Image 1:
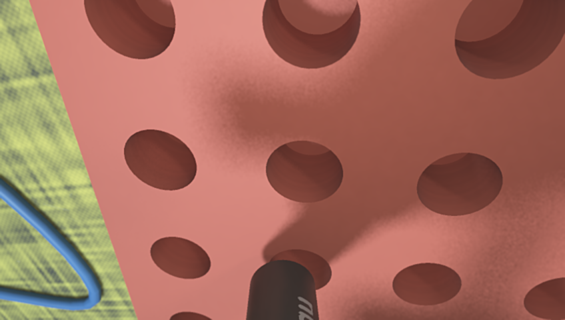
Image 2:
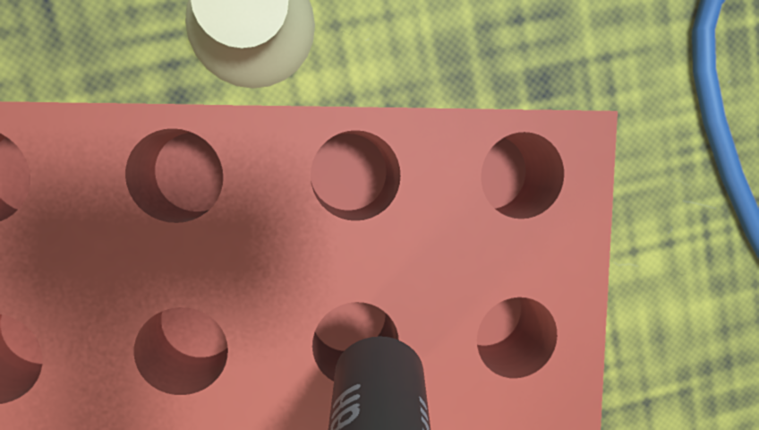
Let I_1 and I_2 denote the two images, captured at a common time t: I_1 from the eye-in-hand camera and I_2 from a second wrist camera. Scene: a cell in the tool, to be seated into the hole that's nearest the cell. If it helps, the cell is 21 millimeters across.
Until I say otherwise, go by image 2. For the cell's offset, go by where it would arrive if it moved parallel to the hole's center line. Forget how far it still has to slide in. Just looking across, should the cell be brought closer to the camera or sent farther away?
closer

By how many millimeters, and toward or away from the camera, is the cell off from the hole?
4.8 mm away from the camera.

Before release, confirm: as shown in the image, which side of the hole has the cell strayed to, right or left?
Right

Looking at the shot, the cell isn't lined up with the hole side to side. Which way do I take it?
Left

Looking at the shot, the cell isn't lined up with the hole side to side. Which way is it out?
Right

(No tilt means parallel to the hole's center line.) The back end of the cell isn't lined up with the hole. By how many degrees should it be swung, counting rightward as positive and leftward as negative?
+11°

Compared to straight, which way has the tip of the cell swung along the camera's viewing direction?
Toward the camera
